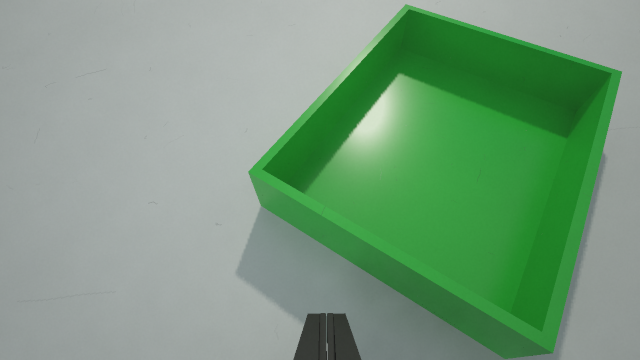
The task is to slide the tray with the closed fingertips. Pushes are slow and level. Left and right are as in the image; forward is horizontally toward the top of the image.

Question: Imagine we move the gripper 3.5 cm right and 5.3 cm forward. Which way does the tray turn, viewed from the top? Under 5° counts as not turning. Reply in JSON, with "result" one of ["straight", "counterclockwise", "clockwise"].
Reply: {"result": "straight"}

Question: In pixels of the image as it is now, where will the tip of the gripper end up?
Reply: (408, 189)

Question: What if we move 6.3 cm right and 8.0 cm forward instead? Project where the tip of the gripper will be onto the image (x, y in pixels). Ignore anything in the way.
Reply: (460, 139)

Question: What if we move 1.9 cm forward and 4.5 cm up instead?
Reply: (325, 216)

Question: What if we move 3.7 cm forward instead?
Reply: (325, 225)

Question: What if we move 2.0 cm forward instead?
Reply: (326, 267)
